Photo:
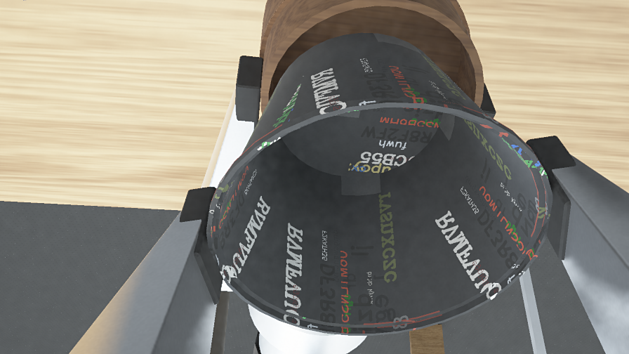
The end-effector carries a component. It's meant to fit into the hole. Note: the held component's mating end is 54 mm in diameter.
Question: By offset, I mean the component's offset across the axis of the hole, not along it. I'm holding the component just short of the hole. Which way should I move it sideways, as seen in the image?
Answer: Right.
